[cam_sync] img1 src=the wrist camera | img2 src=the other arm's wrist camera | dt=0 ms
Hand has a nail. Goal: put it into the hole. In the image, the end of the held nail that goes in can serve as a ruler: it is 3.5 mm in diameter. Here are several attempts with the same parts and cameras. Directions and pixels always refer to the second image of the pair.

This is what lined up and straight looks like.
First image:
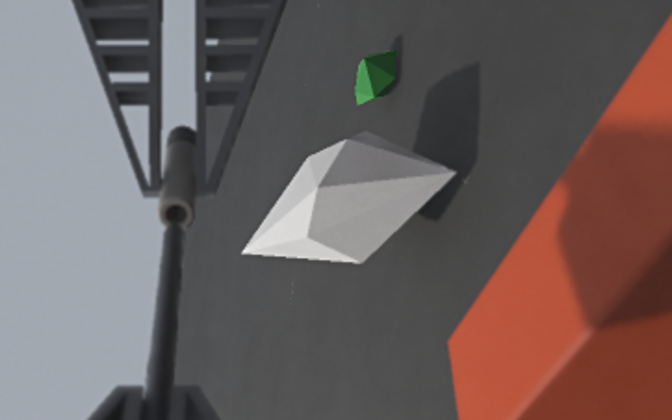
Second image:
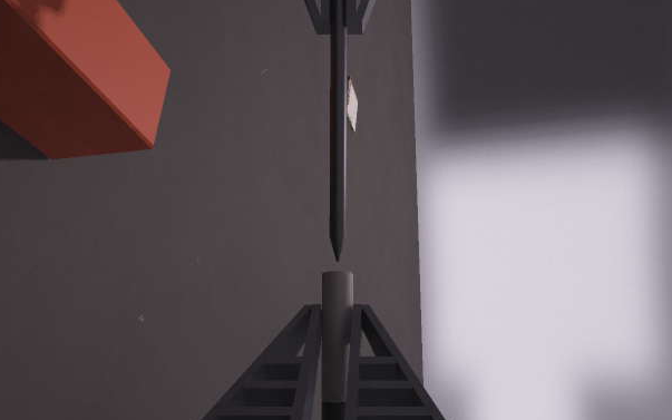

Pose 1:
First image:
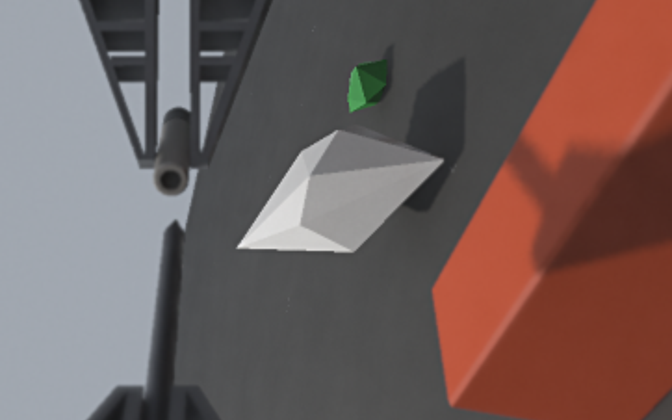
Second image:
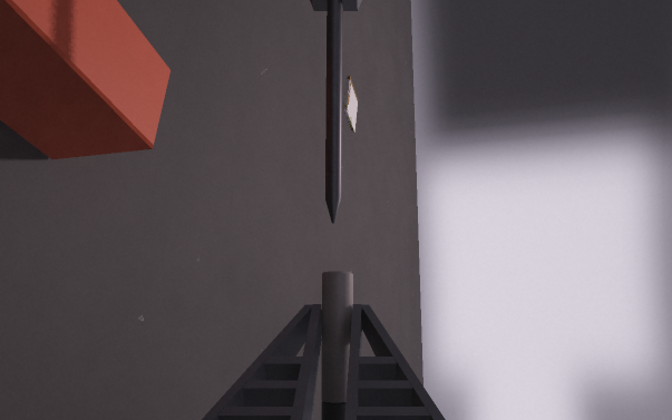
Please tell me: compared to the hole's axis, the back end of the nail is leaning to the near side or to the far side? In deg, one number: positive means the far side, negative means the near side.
3.0
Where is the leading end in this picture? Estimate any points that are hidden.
(333, 223)
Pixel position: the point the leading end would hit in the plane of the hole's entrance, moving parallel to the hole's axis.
(332, 273)

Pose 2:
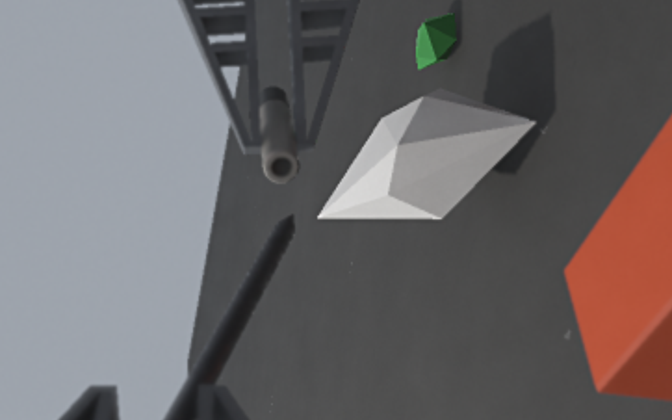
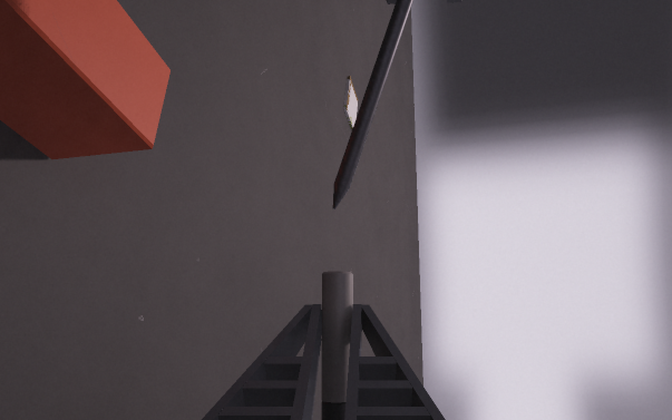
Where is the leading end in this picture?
(333, 209)
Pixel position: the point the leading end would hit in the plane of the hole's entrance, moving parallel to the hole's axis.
(333, 272)

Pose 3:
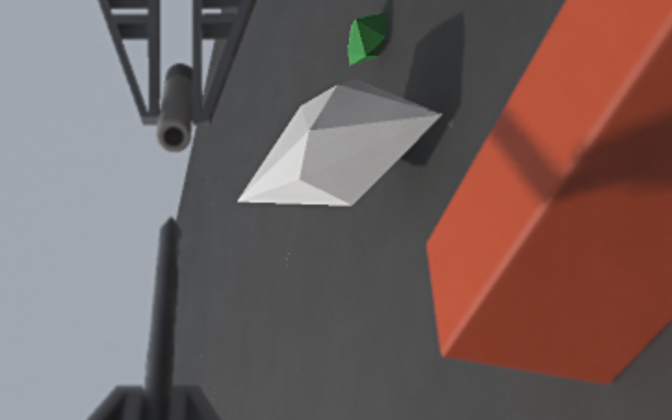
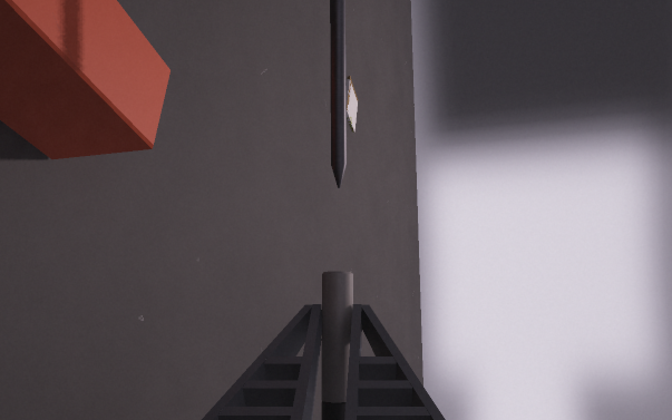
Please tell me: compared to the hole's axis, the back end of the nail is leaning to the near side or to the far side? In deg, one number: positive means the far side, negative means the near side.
0.7
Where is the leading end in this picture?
(339, 188)
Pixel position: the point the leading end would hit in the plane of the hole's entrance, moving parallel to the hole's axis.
(338, 274)

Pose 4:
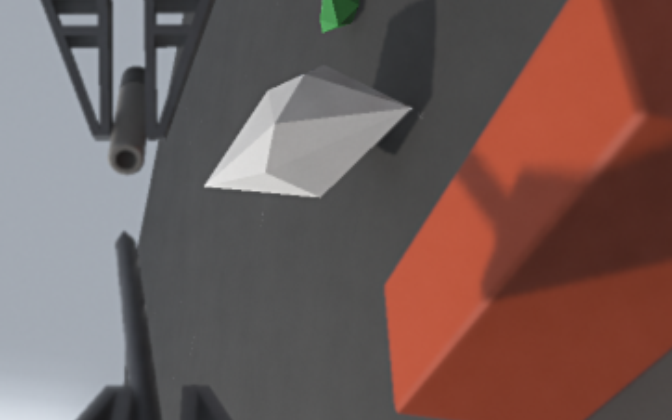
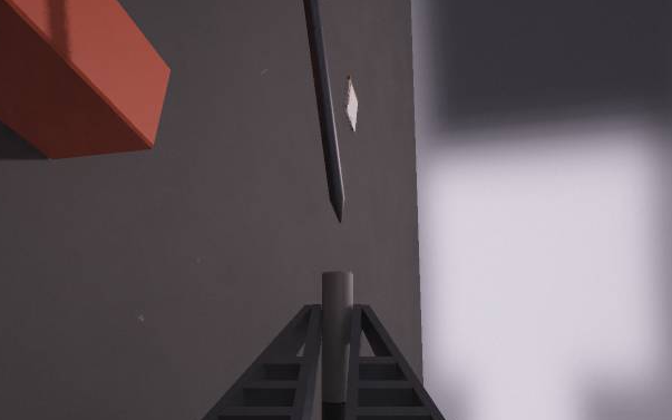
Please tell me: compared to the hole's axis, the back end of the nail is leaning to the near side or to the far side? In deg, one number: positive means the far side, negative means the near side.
-6.9
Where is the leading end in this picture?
(340, 222)
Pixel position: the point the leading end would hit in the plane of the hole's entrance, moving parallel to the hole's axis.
(340, 274)
